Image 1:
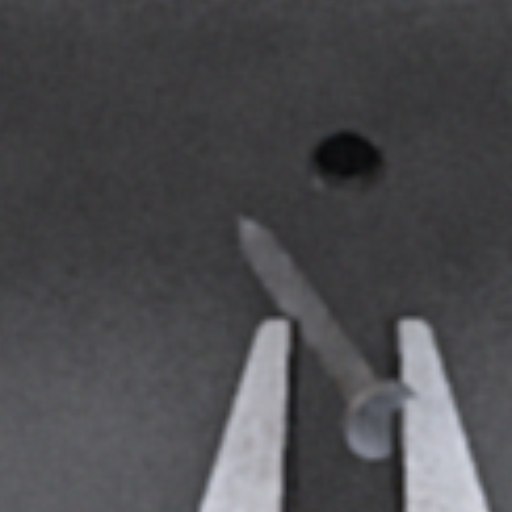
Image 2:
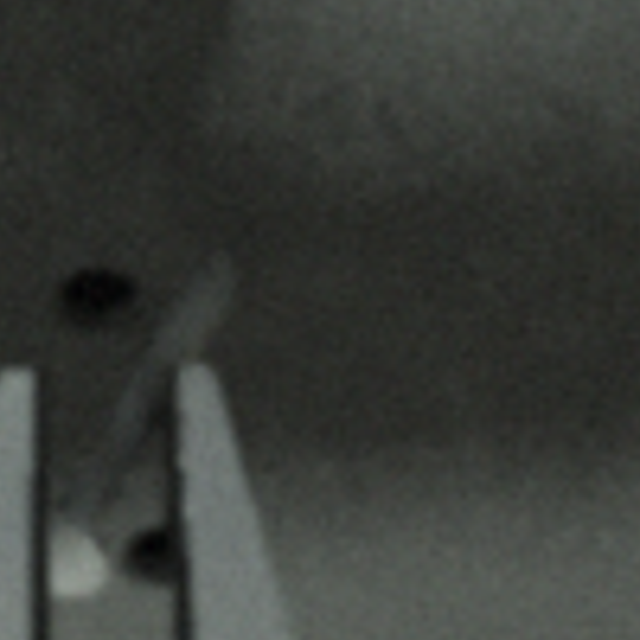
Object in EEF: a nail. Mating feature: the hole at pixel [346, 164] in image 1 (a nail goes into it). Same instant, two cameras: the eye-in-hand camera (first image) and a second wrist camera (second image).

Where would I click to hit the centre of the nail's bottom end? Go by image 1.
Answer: x=239, y=218

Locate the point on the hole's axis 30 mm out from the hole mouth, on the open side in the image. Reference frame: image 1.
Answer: x=347, y=377

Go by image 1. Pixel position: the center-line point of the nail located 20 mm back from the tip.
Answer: x=331, y=347

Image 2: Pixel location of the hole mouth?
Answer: x=99, y=306

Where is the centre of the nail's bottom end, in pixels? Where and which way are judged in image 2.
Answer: x=234, y=245

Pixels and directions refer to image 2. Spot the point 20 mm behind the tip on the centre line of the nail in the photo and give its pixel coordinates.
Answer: x=122, y=441

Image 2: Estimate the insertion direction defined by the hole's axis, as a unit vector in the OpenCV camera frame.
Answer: [-0.02, -0.64, 0.77]

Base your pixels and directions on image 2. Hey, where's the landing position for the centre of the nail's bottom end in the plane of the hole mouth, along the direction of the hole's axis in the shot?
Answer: x=234, y=242

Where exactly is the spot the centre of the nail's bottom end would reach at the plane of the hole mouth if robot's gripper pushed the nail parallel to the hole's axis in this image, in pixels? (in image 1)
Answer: x=239, y=216

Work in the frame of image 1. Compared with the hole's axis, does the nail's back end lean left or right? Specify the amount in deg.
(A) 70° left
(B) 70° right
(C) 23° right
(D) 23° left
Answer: C

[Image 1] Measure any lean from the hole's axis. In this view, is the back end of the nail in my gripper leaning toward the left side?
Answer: No

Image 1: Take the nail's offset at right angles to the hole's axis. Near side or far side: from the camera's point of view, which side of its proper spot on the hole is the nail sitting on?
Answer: Far side

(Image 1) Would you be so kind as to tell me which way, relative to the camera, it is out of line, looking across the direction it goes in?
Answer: Away from the camera

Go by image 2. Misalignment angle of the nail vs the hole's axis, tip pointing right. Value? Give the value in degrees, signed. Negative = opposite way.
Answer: +23

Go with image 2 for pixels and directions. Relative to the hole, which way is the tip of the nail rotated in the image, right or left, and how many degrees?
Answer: Right, 23 degrees

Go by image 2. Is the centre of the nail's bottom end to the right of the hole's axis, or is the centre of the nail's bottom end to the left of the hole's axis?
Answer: right
